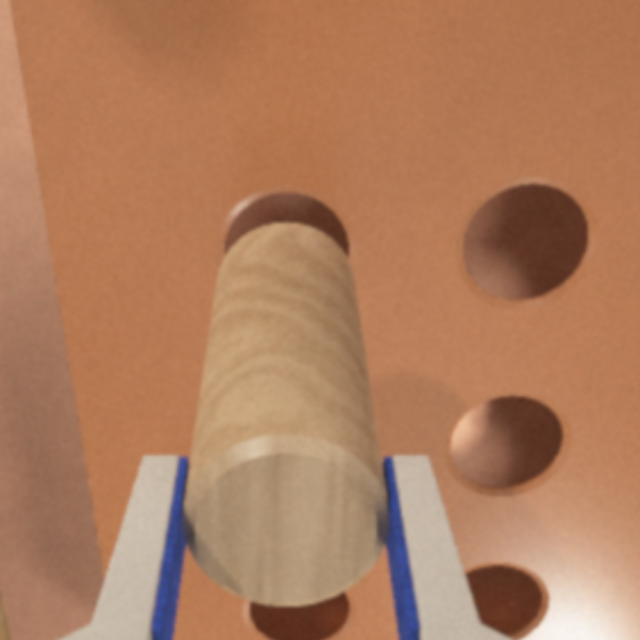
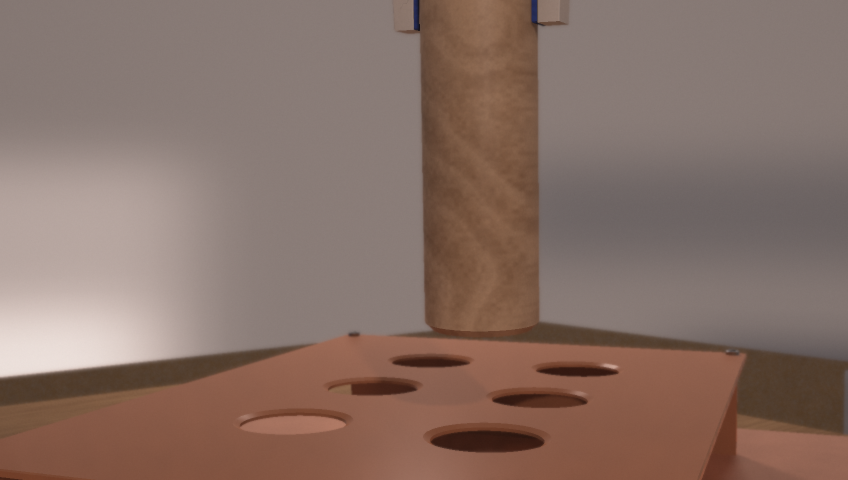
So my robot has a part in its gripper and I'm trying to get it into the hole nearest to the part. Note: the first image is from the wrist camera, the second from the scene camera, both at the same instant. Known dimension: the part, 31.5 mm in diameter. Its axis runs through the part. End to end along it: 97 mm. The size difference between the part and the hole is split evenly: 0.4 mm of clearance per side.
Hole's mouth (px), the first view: (286, 254)
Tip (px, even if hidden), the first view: (285, 286)
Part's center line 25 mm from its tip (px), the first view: (285, 331)
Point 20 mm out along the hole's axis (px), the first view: (287, 288)
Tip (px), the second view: (481, 327)
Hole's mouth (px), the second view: (487, 436)
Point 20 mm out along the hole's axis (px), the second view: (487, 366)
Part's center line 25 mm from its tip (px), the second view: (480, 237)
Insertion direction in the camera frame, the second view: [0.00, 1.00, 0.05]
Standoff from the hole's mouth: 31.7 mm
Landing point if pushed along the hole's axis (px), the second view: (481, 441)
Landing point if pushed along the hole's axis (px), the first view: (284, 231)
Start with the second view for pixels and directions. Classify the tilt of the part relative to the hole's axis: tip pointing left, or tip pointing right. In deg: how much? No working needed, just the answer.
1° right
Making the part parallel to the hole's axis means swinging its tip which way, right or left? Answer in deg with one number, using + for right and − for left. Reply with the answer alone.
-1
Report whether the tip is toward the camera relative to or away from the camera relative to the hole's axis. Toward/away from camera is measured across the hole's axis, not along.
Toward
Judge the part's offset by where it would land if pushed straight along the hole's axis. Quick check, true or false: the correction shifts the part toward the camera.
False
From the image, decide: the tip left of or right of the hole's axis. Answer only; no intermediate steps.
Left
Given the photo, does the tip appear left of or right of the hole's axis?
Left
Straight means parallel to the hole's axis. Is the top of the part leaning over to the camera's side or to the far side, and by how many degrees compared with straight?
To the camera's side, 3 degrees.
